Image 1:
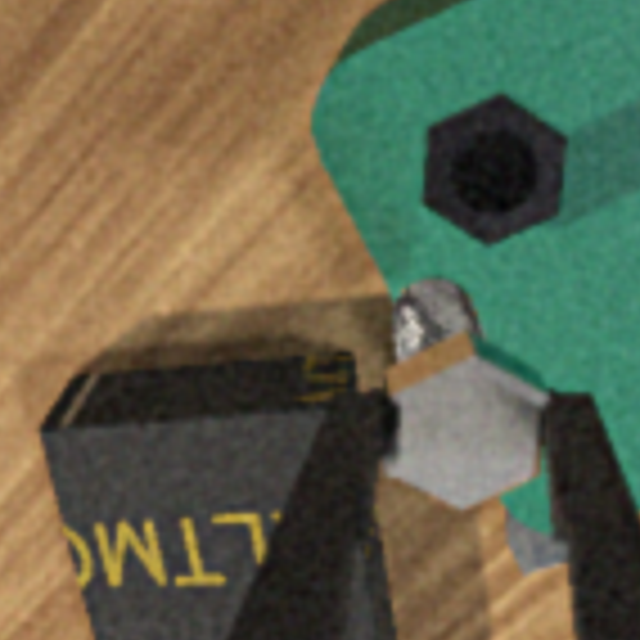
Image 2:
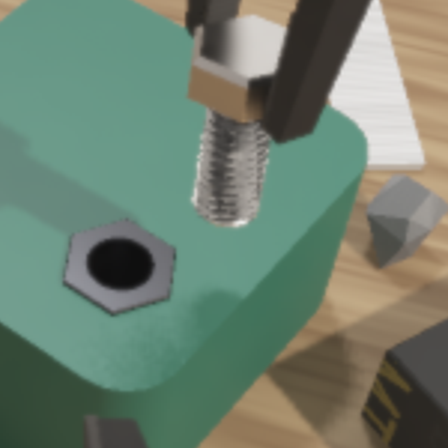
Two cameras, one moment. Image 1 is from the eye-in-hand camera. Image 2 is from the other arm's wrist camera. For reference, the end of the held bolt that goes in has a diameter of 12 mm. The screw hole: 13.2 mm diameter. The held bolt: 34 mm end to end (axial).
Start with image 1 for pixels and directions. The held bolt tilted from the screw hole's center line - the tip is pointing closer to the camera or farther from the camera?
closer

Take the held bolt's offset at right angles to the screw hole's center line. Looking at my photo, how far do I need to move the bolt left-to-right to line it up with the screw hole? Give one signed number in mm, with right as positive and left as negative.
+8.2 mm

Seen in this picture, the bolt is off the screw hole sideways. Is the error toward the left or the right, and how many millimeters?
Toward the left, 8.2 mm

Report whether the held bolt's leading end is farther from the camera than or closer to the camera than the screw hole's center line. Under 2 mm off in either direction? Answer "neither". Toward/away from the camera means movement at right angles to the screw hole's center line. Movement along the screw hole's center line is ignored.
farther

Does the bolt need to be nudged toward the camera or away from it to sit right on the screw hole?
Toward it

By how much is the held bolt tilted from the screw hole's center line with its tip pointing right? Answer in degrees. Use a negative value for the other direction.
-8.9
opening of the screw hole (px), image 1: (494, 172)
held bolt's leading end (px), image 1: (432, 314)
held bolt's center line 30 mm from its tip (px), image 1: (463, 423)
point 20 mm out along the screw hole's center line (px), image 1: (495, 212)
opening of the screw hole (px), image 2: (120, 263)
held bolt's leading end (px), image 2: (225, 207)
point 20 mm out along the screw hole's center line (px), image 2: (128, 194)
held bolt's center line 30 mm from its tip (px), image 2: (247, 67)
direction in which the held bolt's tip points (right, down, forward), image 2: [-0.01, 0.71, 0.70]
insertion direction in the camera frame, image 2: [0.00, 0.58, 0.81]
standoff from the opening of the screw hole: 18.2 mm
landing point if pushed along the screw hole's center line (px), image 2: (212, 269)
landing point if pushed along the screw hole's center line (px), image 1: (436, 270)
